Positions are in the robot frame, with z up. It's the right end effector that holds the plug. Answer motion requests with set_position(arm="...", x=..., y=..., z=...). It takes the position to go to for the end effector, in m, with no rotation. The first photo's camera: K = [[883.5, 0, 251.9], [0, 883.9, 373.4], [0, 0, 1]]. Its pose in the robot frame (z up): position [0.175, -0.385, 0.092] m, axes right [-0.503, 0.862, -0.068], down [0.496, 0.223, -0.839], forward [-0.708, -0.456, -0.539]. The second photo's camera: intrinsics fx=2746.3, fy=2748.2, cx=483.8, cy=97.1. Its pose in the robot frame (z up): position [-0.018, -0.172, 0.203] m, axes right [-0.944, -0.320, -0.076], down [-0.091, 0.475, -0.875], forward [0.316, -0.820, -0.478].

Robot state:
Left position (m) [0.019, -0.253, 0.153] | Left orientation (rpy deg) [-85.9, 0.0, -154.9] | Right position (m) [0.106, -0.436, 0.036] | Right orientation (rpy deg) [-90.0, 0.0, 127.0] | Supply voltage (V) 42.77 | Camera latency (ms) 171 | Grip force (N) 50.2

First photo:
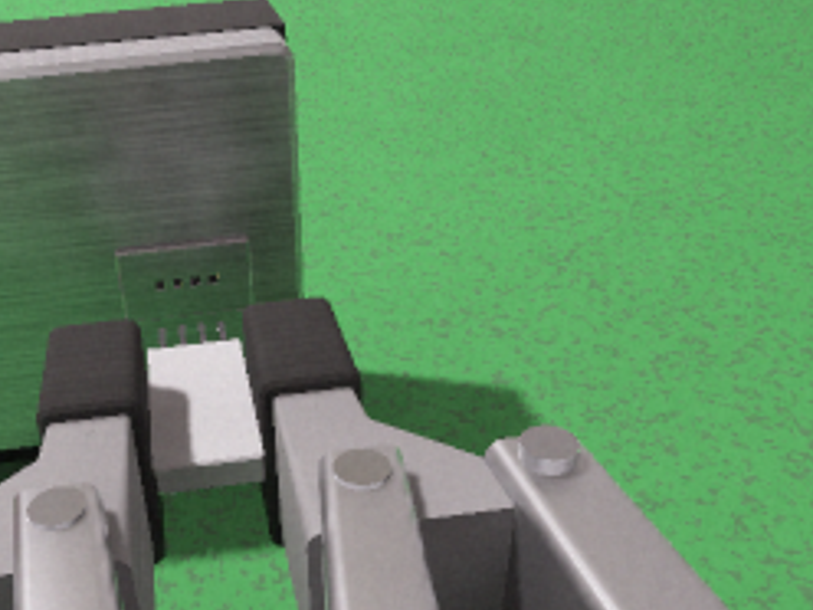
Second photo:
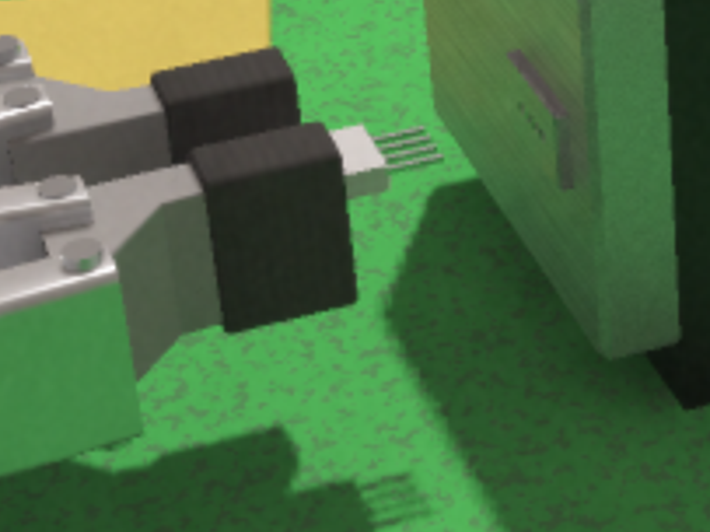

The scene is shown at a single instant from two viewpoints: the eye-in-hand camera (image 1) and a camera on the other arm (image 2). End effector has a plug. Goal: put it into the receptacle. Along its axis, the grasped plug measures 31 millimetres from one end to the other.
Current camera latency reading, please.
171 ms
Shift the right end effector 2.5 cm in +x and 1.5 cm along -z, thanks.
set_position(arm="right", x=0.131, y=-0.436, z=0.021)
